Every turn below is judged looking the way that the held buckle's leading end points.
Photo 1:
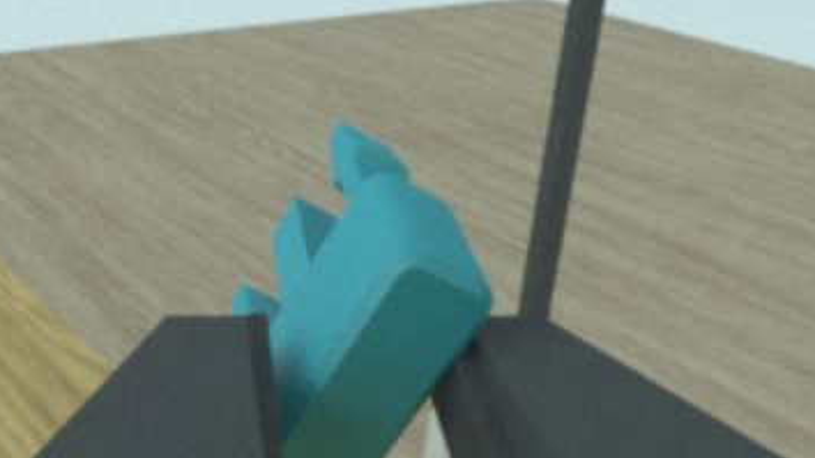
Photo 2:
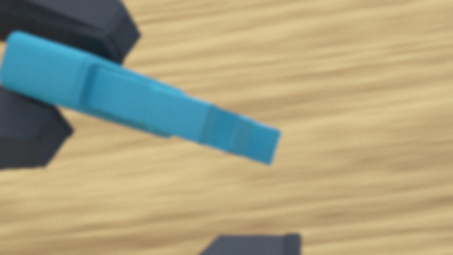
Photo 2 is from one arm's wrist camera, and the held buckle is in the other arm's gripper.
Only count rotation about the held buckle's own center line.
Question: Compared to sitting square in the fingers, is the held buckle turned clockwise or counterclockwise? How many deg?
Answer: clockwise, 27.9 degrees
